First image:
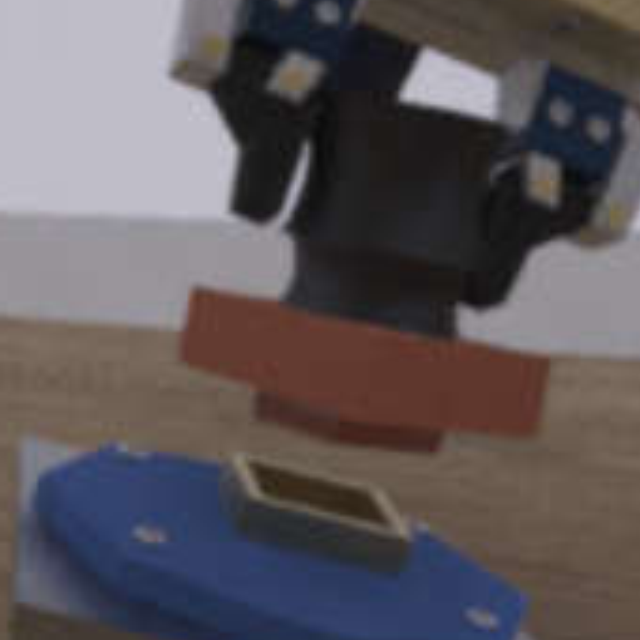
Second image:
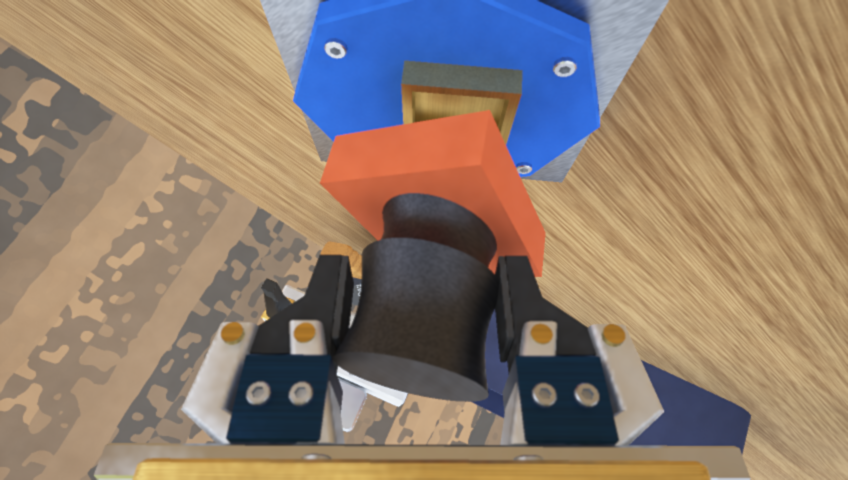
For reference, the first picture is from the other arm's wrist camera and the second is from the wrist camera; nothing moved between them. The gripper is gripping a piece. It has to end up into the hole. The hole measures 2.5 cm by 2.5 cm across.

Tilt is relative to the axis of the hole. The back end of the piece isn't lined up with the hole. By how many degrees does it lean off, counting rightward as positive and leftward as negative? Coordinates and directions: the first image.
-7°
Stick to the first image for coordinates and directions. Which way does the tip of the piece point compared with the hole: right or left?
Right
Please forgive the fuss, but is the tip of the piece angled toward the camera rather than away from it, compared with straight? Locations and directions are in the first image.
Yes
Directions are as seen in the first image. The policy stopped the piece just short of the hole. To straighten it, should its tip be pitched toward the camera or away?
Its tip should be pitched away from the camera.
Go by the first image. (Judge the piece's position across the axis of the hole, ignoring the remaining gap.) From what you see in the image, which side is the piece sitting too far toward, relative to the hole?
The right
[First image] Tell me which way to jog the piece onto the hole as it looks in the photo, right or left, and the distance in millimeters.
Left, 1.2 millimeters
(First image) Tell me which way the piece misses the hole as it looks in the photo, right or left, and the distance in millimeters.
Right, 1.2 millimeters
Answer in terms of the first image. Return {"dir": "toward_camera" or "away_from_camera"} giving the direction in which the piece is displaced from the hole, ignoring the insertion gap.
{"dir": "toward_camera"}
